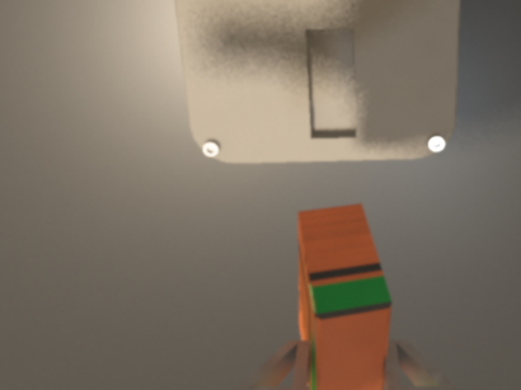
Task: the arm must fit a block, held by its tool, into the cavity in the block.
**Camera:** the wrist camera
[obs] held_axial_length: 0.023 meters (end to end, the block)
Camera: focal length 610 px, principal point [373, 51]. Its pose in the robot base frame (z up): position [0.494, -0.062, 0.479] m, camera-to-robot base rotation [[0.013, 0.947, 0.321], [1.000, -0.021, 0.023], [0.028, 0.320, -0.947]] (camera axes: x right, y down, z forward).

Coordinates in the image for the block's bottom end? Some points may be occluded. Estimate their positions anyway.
[328, 264]
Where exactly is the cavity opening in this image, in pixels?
[331, 85]
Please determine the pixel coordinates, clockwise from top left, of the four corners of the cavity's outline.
[305, 29], [353, 28], [356, 137], [311, 138]
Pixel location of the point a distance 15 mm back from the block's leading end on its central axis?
[342, 331]
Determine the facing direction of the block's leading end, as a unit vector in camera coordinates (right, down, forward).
[-0.23, -0.48, 0.85]
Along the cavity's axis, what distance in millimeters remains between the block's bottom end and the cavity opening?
53.7 mm
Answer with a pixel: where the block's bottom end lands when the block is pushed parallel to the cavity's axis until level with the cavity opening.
[336, 138]
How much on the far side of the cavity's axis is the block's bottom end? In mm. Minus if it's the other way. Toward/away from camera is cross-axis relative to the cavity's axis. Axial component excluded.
+15.8
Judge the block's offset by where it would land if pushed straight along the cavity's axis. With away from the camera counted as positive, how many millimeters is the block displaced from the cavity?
15.8 mm
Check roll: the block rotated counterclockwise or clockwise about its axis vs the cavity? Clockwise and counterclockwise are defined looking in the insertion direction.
Clockwise
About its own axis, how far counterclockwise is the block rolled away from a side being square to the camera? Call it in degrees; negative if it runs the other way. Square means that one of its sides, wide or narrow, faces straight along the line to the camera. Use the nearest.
-9
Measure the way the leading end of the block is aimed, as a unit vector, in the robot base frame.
[-0.19, -0.20, -0.96]
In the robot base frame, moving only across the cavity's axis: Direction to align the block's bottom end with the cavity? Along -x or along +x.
-x
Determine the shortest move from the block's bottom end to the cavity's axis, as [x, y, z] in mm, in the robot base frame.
[-16.0, -0.7, 0.0]
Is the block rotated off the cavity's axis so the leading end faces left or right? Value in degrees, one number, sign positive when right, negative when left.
-13
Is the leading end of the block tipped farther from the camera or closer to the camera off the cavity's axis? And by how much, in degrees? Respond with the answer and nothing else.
10° closer
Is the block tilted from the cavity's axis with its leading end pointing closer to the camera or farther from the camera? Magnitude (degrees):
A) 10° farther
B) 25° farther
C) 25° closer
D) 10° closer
D
